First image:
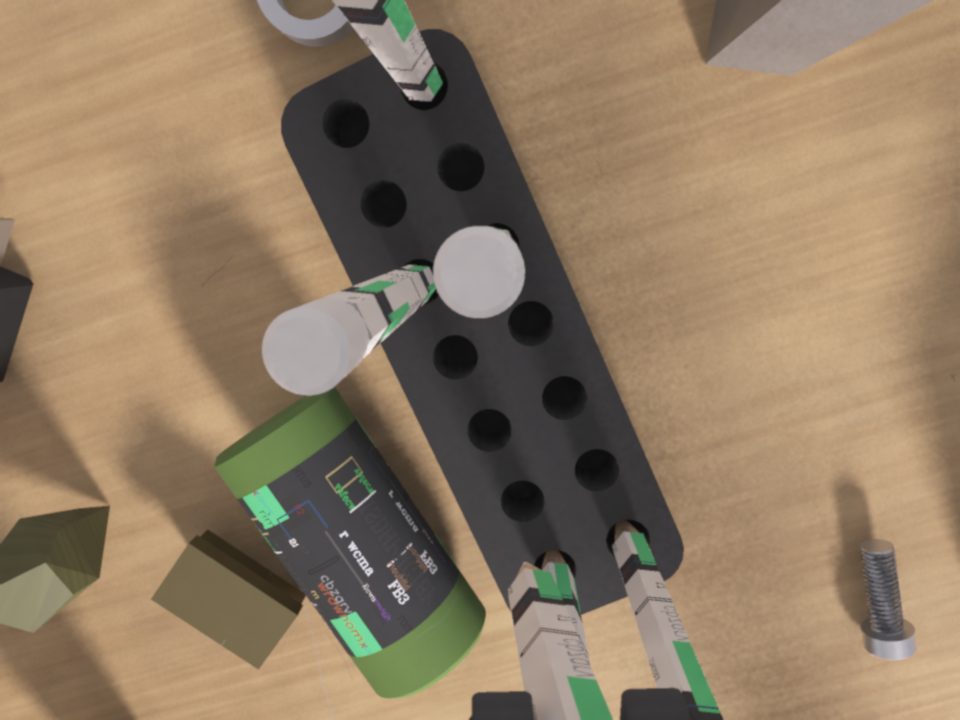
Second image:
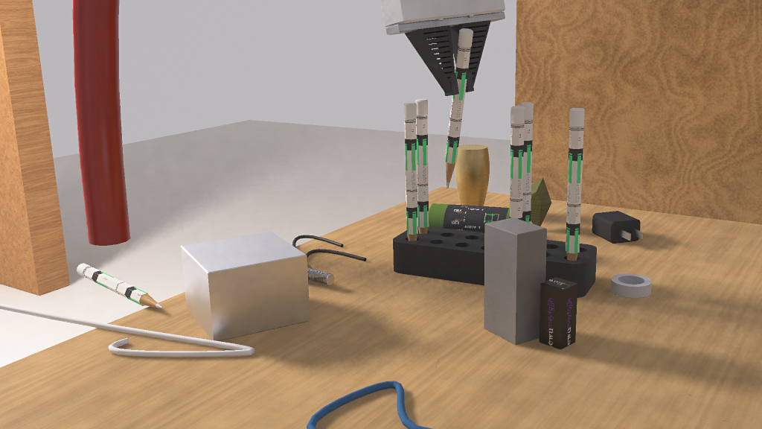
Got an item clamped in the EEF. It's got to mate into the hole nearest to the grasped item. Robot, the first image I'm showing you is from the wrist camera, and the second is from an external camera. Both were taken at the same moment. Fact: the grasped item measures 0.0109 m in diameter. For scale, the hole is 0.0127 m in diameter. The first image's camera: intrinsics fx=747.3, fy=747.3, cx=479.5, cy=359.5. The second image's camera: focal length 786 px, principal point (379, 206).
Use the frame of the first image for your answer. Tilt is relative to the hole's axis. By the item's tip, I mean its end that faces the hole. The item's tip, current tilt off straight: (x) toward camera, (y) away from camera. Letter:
y

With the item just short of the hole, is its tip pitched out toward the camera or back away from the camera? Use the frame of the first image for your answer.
Back away from the camera

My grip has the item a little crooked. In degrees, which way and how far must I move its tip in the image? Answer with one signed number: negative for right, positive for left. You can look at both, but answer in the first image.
-3°

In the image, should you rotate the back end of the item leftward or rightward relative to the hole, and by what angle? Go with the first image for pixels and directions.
Leftward, 3°
